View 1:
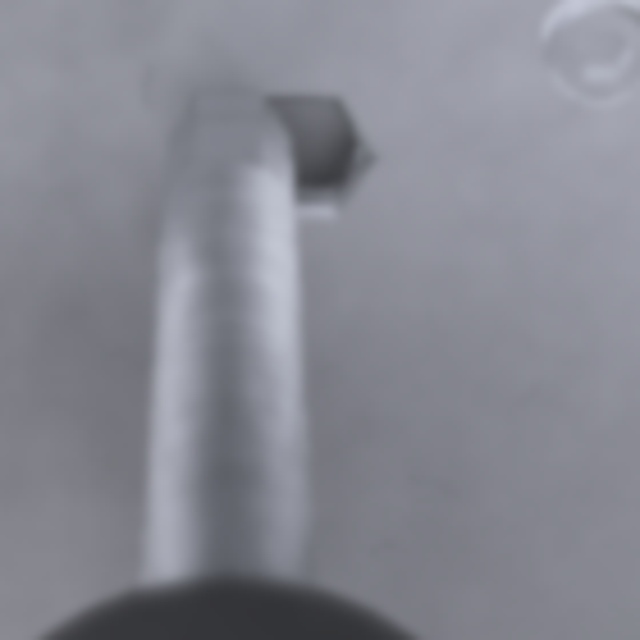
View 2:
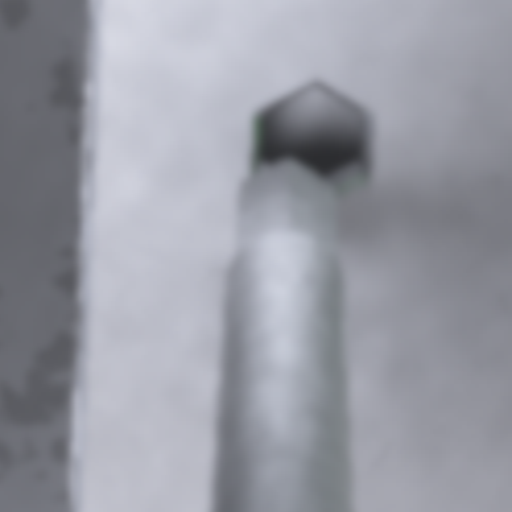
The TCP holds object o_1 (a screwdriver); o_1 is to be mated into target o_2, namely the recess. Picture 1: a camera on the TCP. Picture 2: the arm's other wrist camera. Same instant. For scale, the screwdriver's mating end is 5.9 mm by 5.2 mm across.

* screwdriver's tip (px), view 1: (228, 136)
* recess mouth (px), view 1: (298, 157)
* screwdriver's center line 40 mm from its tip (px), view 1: (228, 590)
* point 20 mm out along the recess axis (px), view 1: (300, 389)
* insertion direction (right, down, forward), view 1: [0.02, -0.32, 0.95]
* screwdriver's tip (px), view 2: (285, 208)
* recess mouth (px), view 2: (312, 146)
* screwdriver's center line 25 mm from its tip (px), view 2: (282, 432)
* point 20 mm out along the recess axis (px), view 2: (356, 317)
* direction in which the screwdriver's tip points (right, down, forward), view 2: [0.00, -0.23, 0.97]
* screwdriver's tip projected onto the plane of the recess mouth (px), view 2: (284, 205)
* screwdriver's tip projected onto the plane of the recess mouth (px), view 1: (228, 133)
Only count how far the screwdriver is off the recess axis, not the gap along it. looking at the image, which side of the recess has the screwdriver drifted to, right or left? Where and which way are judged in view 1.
left
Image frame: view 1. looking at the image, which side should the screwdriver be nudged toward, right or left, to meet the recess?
right
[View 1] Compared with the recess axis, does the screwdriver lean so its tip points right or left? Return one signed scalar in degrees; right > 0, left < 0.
-1
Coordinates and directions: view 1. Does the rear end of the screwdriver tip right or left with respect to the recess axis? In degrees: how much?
right, 1 degree
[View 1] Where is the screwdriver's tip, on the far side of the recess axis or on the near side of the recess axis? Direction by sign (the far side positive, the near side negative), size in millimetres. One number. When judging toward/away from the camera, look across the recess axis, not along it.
-1.3
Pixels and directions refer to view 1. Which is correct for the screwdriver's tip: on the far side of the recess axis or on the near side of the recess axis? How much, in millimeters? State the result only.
near side, 1.3 mm
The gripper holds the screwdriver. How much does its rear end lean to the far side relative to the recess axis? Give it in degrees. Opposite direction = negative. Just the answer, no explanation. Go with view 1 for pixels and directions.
-6
